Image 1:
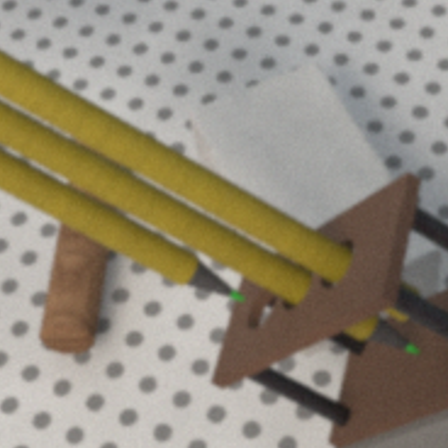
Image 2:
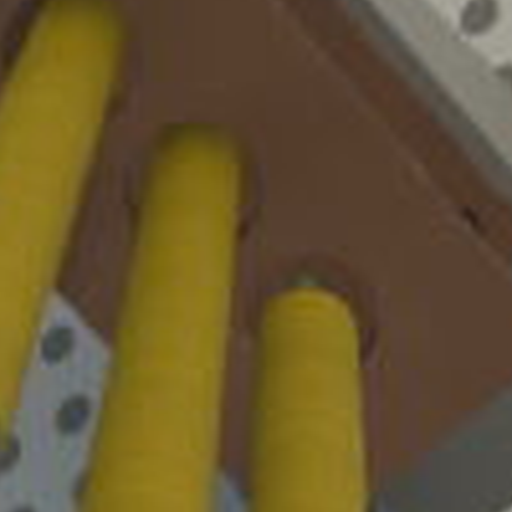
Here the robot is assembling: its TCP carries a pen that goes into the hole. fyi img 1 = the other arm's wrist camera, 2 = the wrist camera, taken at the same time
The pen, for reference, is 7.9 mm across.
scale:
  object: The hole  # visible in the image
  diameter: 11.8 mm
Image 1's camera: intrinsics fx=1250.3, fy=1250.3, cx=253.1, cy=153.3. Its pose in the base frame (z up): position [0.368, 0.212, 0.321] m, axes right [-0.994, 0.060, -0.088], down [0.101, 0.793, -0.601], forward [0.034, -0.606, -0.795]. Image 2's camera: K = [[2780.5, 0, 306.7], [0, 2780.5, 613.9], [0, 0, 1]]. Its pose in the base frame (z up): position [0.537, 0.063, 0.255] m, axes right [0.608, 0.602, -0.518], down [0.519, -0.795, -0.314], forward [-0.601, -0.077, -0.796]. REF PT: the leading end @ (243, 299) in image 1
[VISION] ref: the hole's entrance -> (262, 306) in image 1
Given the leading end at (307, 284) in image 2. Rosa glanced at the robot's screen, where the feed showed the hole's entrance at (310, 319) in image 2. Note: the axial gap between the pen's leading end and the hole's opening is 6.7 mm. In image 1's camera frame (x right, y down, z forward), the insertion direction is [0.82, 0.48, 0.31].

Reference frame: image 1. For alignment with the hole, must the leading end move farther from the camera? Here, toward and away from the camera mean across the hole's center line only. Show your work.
Image 1: leading end at (243, 299), hole at (262, 306)
Image 2: leading end at (307, 284), hole at (310, 319)
Let g be the gap along the axis, d the offset away from image 1's camera, and s the offset downward in image 1
s ≈ 0.7 mm
In image 1 it looks 4.3 mm out along the axis: 0.93 g + 0.38 d = 4.3
In image 2 it looks -2.9 mm out along the axis: 0.29 g + 0.94 d - 0.17 s = -2.9
Solving: g = 6.7 mm, d = -5.0 mm
So: yes
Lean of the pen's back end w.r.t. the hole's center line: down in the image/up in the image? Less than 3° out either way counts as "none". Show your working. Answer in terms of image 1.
Leading end at (243, 299)
50 mm back along its center line: (50, 195)
If it were straight, that would be at (50, 195)
The difference has a component of 0.0 px down in the image
At about 4.73 px/mm, that's 0.0 / 4.73 = 0.0 mm
Its back end leans asin(0.0 / 50) = 0° that way
So: none
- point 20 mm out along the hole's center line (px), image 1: (189, 267)
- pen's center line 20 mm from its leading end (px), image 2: (307, 357)
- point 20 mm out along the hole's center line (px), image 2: (310, 392)
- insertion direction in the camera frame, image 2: [0.00, -0.39, 0.92]
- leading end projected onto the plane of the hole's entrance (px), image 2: (307, 262)
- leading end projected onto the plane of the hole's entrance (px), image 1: (268, 312)
